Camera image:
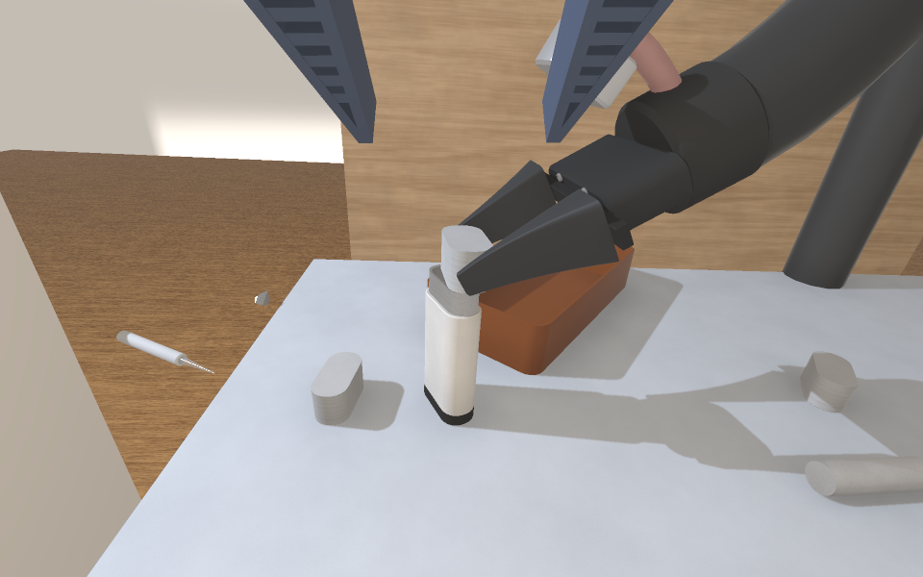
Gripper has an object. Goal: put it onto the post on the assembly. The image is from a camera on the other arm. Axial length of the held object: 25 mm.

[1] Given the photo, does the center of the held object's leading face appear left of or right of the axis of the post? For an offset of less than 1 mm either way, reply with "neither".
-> Right

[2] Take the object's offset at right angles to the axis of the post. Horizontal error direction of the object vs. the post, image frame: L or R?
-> R

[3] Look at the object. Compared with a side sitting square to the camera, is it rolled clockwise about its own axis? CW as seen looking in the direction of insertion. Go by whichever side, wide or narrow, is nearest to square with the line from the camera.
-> No

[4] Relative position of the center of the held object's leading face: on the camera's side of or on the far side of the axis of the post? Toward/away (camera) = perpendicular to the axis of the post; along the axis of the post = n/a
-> Camera's side

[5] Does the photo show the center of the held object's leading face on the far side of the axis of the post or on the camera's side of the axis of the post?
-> Camera's side

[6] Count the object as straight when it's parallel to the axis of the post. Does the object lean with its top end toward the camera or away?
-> away

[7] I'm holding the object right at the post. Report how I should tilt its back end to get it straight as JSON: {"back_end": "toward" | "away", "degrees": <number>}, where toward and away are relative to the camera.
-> {"back_end": "toward", "degrees": 2}

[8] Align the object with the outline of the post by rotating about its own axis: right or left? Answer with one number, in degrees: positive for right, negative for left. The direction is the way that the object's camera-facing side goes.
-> 18

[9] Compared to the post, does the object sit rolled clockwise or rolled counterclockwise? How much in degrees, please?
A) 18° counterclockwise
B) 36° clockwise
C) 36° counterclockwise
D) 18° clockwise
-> D

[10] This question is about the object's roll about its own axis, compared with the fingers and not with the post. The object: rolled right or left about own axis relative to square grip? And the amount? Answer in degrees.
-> 0°

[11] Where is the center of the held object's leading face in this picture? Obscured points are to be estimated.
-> (464, 276)

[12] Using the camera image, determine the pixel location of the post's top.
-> (453, 277)

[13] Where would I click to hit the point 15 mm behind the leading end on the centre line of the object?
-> (465, 253)

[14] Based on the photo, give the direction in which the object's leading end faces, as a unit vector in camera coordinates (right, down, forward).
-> [-0.05, 0.91, 0.42]

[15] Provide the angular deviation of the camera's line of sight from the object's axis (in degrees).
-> 67

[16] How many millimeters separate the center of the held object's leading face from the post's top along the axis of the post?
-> 3.2 mm

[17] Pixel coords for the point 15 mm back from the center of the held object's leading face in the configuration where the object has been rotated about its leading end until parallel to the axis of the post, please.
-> (465, 253)

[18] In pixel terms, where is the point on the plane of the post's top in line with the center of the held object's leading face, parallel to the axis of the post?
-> (463, 281)
